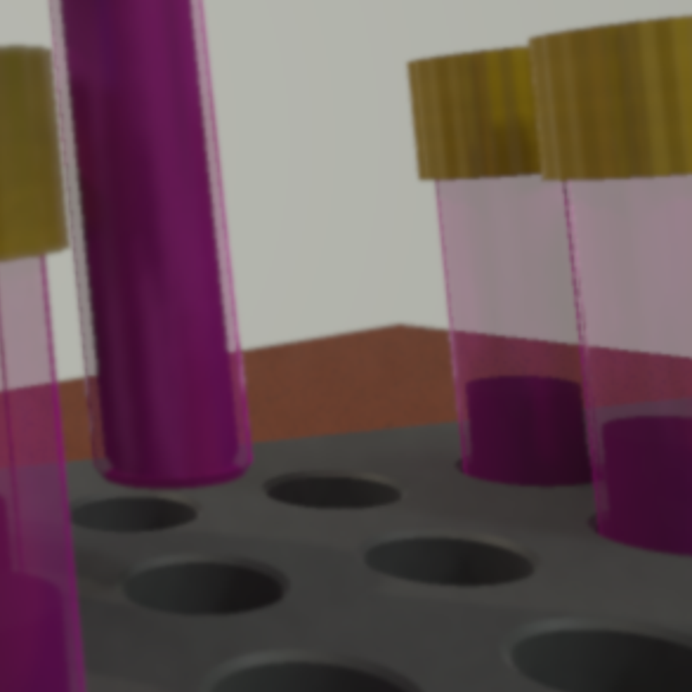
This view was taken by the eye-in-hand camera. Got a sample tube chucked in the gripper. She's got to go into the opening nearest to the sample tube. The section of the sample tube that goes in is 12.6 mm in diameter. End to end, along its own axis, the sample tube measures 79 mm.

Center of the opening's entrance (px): (201, 582)
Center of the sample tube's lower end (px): (173, 473)
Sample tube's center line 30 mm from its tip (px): (135, 108)
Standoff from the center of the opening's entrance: 10.3 mm
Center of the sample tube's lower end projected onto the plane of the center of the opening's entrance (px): (185, 600)

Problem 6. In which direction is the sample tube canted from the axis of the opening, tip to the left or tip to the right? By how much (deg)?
Right, 1 degree

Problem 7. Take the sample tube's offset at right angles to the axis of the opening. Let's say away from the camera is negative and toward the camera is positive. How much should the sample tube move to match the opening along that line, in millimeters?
-4.0 mm

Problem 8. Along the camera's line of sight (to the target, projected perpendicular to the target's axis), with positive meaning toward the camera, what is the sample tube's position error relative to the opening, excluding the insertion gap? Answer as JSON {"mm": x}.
{"mm": 4.0}

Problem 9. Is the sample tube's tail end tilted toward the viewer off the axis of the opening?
No
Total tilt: 3 degrees
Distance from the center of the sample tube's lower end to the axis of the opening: 4.3 mm
